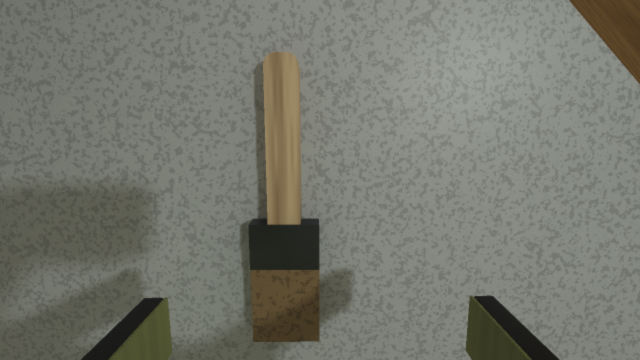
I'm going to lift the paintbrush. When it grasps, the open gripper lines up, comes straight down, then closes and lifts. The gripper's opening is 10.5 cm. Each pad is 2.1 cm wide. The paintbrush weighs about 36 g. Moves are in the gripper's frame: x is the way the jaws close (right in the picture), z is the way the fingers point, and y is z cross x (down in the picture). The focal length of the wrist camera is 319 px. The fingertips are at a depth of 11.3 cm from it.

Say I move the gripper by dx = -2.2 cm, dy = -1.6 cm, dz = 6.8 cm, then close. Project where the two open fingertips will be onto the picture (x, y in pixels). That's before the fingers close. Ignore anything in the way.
(184, 224) and (374, 223)

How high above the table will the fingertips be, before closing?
1.0 cm

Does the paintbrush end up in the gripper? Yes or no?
Yes
